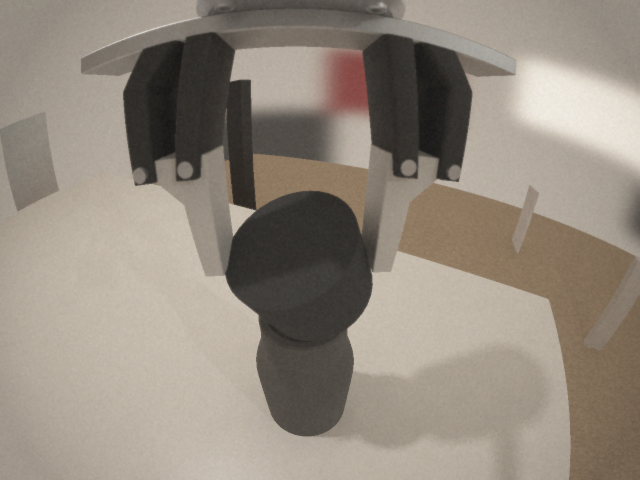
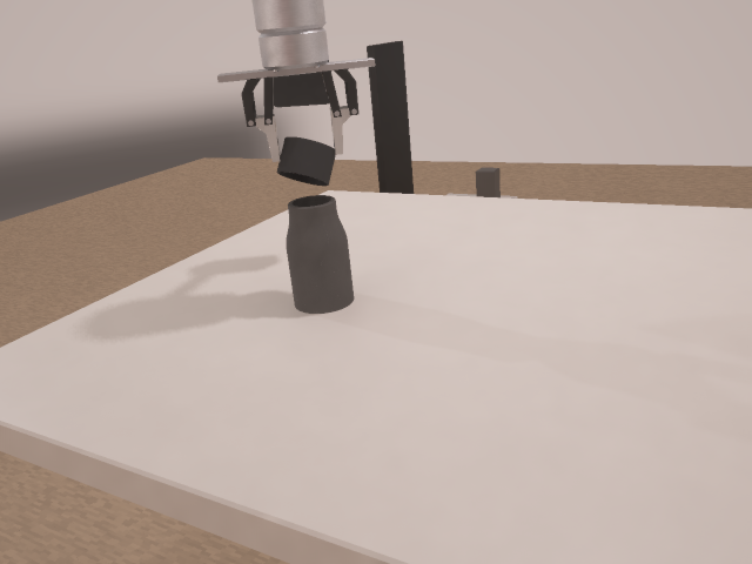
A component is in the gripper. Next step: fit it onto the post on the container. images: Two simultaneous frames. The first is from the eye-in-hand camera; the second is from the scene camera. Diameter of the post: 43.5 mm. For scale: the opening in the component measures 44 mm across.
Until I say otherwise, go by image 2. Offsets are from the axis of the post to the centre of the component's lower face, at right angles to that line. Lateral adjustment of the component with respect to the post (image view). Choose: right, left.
Right
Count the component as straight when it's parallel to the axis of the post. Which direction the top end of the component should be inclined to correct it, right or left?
It should be inclined to the left.
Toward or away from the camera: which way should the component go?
Toward the camera
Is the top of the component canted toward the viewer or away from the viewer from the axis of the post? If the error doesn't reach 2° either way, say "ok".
Away
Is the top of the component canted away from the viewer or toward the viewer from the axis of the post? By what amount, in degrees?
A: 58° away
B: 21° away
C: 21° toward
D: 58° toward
B
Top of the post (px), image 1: [303, 313]
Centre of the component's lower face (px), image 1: [315, 286]
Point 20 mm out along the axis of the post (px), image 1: [303, 280]
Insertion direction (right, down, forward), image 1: [-0.03, 0.86, 0.52]
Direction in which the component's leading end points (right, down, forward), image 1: [0.29, 0.57, 0.77]
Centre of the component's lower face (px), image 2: [302, 178]
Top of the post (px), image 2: [311, 201]
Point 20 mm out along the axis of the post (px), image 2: [308, 179]
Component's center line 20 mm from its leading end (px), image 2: [307, 157]
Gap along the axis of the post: 20 mm
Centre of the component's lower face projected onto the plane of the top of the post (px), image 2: [305, 200]
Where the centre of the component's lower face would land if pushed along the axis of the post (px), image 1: [315, 319]
